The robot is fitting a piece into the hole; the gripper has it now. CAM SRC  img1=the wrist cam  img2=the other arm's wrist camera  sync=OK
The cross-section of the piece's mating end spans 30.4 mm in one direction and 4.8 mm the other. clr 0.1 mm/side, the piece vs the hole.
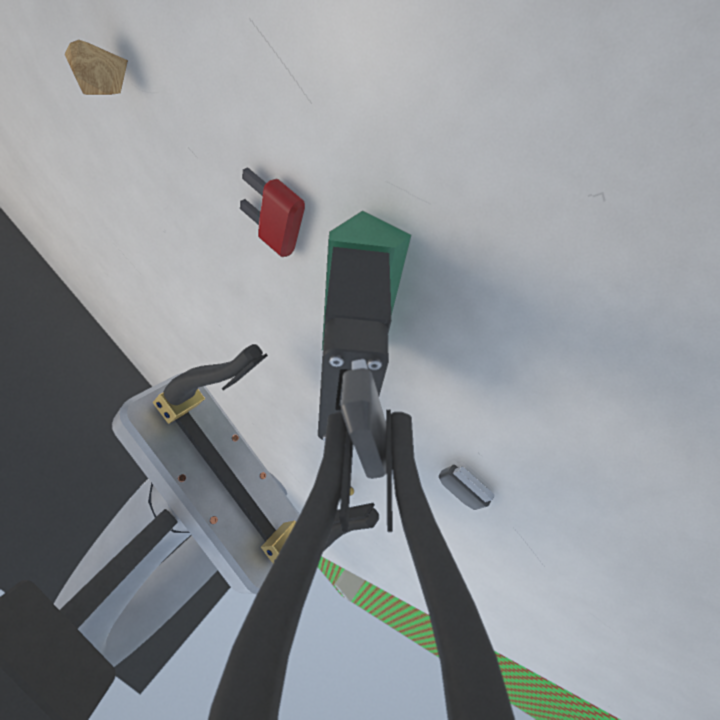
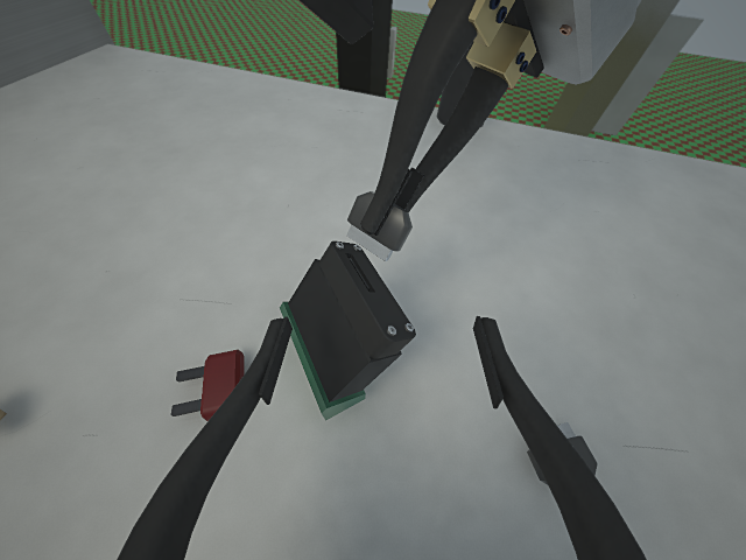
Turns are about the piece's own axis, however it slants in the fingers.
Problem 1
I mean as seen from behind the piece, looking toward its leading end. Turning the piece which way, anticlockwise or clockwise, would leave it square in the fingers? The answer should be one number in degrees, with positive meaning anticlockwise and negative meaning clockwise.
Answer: -10
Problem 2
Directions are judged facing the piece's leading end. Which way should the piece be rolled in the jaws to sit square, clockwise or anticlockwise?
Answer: anticlockwise
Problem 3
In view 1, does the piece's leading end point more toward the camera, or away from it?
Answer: away
